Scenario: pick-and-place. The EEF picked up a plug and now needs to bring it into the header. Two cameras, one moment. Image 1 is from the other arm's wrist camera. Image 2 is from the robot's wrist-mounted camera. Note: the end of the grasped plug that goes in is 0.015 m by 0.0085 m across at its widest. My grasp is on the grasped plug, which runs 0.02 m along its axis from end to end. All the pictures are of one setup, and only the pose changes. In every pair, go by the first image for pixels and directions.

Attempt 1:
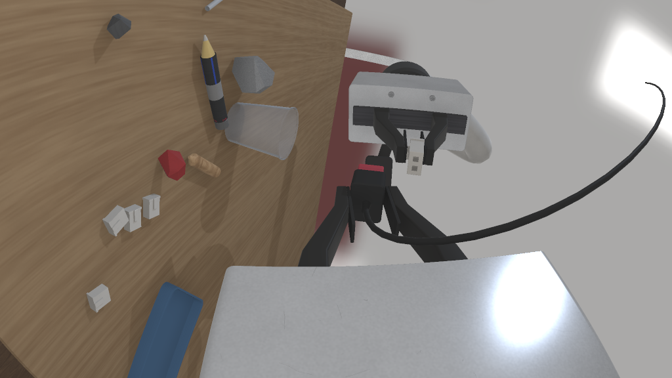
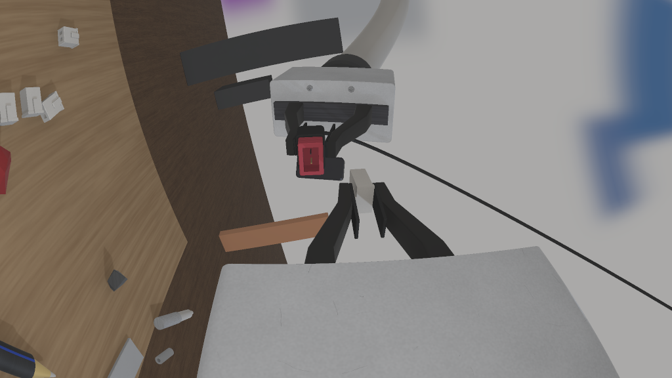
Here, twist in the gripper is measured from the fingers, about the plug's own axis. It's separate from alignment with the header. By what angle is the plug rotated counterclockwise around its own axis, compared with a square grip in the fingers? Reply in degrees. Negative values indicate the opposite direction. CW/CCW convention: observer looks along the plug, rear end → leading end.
0
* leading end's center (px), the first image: (415, 163)
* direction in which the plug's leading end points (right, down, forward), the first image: [-0.26, 0.51, -0.82]

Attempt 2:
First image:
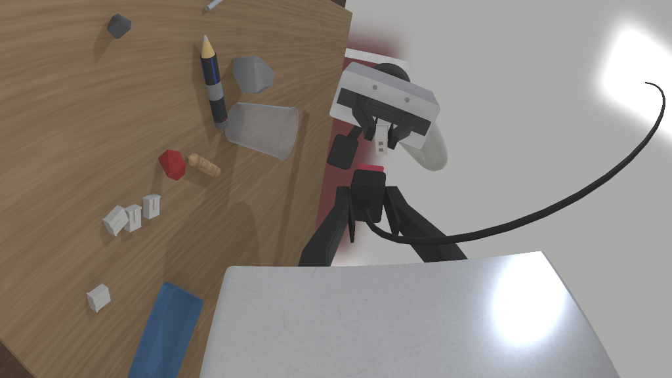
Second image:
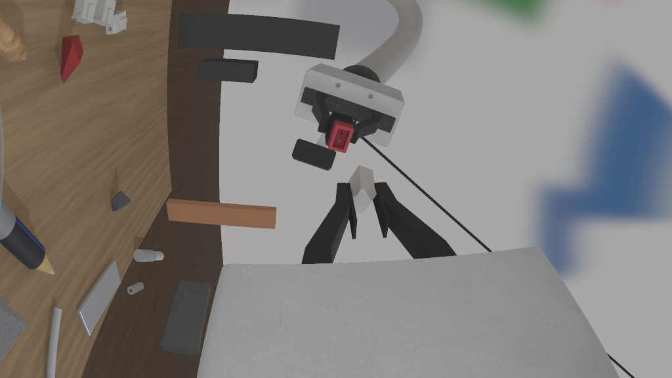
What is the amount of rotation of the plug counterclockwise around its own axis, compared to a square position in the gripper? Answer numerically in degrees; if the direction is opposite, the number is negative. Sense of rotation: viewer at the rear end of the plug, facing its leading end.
-23
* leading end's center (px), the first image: (381, 146)
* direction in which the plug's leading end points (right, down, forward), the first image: [-0.16, 0.67, -0.72]

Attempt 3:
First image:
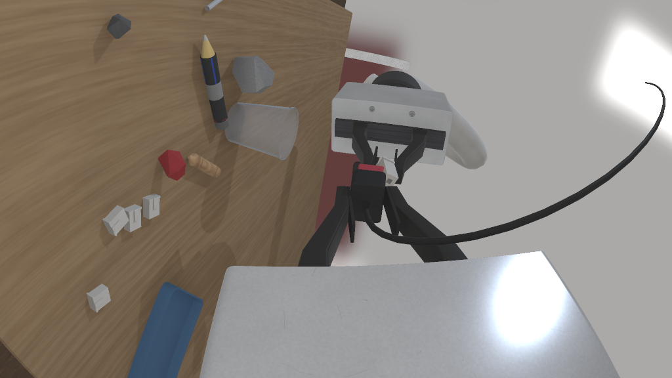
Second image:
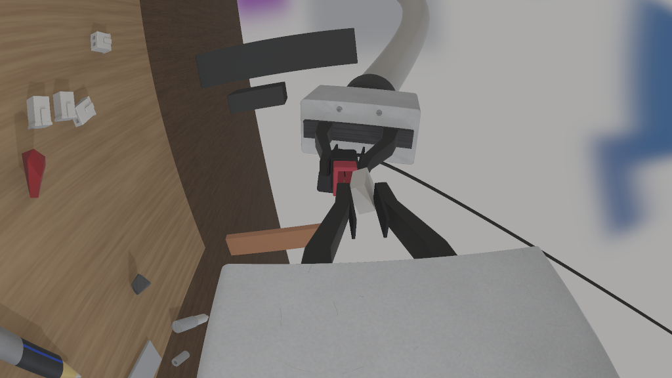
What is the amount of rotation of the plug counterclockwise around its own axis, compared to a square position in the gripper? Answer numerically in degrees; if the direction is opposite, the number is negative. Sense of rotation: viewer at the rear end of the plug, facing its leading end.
+25
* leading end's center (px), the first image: (386, 184)
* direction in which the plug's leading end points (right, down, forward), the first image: [0.00, 0.57, -0.82]

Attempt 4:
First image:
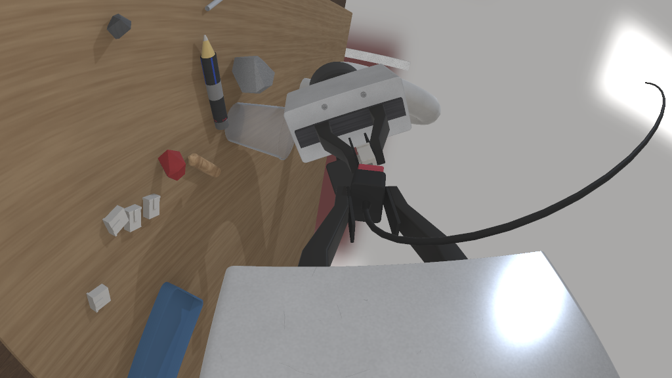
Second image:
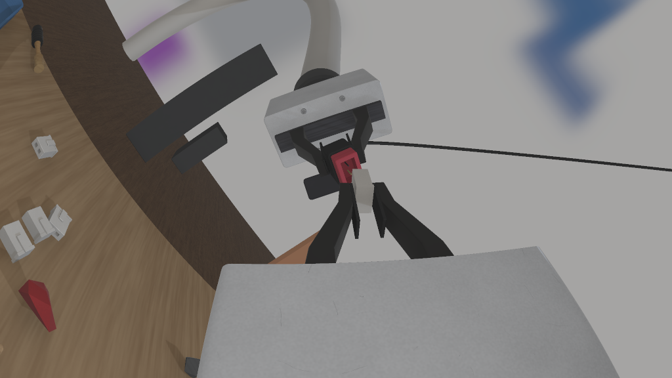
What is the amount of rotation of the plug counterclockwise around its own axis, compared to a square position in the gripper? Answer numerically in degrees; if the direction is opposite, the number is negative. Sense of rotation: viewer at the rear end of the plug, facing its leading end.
0
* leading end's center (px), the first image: (371, 169)
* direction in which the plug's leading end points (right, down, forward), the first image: [0.10, 0.55, -0.83]

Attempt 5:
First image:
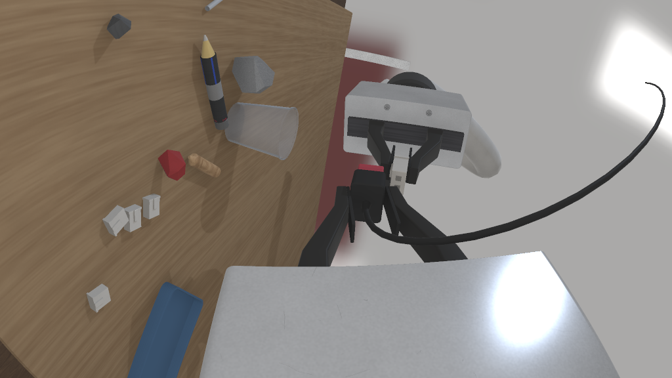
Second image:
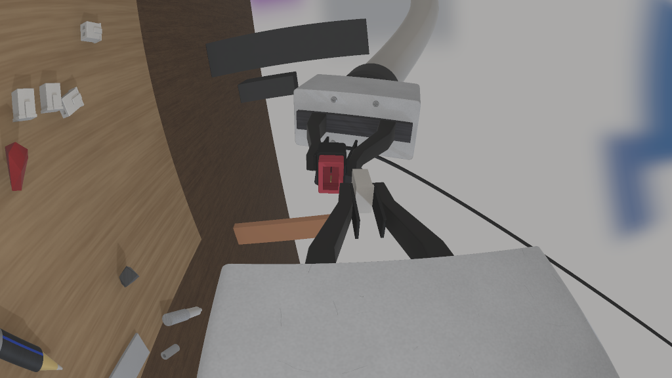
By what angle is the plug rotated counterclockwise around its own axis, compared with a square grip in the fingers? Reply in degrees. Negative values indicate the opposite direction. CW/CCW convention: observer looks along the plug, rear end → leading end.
0
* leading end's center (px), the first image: (397, 183)
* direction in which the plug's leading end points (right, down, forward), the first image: [-0.26, 0.51, -0.82]

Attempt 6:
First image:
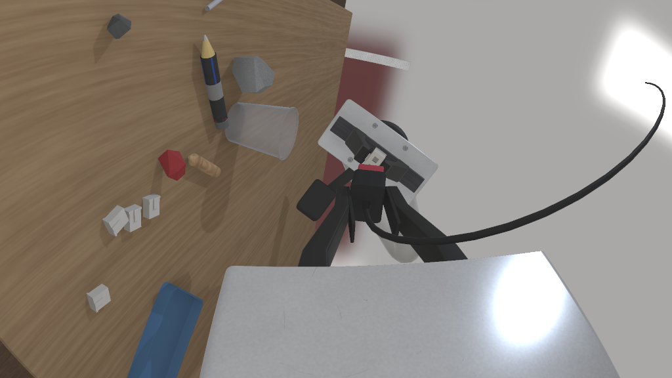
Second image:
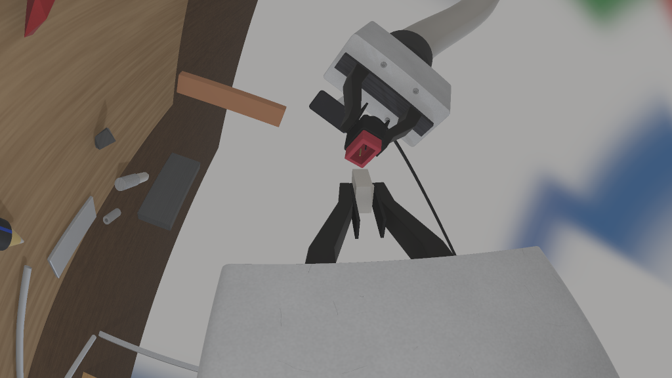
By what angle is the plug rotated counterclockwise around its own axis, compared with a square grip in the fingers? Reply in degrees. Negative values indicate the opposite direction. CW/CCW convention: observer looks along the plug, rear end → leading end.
0
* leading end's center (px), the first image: (372, 163)
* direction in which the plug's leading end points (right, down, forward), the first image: [-0.18, 0.19, -0.96]
